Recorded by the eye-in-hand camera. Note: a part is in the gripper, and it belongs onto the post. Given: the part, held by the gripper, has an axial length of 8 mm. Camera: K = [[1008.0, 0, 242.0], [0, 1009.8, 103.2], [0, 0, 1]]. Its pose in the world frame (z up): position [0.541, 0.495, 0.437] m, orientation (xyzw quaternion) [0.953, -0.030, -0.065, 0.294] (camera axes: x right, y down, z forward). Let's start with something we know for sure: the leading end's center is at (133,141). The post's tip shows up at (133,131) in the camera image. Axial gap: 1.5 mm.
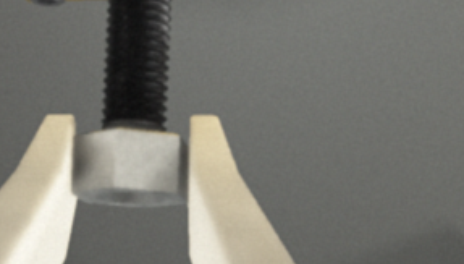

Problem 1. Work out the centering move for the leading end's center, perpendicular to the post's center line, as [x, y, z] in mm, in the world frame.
[0.0, 0.0, 0.0]

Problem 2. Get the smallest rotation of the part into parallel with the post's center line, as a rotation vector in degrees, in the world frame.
[0, 0, 0]

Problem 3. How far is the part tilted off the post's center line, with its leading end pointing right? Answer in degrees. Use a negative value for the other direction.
0

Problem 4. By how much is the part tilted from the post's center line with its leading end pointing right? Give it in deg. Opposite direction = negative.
0

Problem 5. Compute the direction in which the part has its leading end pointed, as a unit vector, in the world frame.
[0.01, 0.65, -0.76]
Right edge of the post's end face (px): (165,133)
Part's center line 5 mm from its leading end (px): (131,174)
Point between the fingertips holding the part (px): (132,159)
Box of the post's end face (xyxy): [101, 124, 165, 138]
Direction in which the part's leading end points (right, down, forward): [0.03, -0.97, 0.25]
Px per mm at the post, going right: 6.7
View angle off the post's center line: 77°
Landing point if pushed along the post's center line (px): (133,131)
